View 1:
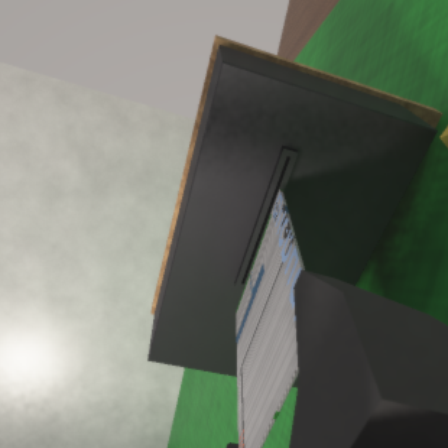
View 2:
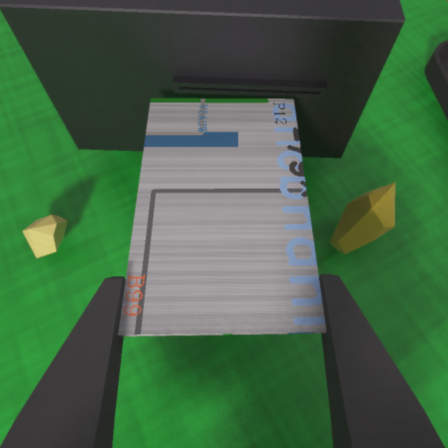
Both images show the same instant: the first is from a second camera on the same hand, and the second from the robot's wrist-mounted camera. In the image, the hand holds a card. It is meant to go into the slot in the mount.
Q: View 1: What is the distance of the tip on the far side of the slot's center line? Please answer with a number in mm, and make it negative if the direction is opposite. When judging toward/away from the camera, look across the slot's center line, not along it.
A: 9.2
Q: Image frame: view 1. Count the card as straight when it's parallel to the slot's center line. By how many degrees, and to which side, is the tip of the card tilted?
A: 2° to the right
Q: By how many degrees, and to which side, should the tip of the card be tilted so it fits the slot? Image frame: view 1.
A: 2° to the left
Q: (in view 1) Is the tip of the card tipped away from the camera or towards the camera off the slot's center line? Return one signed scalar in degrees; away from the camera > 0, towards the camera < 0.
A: 4
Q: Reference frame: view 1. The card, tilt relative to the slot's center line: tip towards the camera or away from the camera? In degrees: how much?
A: 4° away
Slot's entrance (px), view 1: (263, 225)
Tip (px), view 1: (257, 254)
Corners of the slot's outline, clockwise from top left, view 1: (286, 159), (289, 160), (244, 282), (242, 281)
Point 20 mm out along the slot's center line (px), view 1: (269, 251)
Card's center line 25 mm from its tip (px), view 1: (260, 287)
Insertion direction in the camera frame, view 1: [-0.05, -0.60, 0.80]
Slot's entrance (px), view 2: (249, 90)
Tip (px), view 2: (222, 99)
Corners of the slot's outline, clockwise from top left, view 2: (181, 86), (317, 91), (317, 94), (182, 89)
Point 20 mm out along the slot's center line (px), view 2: (249, 131)
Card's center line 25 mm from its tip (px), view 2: (222, 150)
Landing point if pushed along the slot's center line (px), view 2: (223, 90)
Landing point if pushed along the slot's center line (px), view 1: (256, 249)
